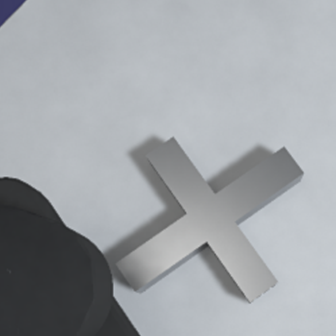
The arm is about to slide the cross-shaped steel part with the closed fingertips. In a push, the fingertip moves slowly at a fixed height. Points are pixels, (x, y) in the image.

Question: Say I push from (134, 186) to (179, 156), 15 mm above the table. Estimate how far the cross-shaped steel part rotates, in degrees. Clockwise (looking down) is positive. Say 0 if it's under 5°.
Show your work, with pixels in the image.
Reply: In the image, it goes mostly right.
The center of mass is at (211, 220).
The push's line passes above the center of mass.
Pushing right, above the center of mass, turns it clockwise.
Answer: 18
